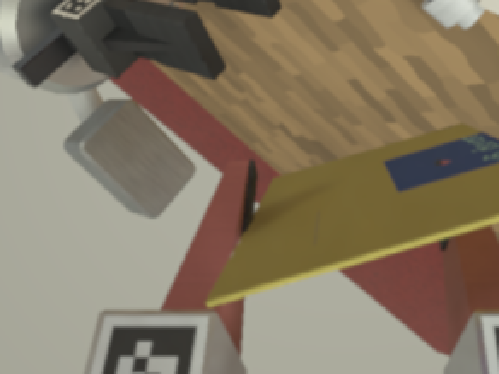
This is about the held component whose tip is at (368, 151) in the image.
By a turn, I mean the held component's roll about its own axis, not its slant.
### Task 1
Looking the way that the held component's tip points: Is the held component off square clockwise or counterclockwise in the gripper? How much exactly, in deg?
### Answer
16° counterclockwise
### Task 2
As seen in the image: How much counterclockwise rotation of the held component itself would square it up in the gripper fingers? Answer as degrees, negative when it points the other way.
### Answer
-16
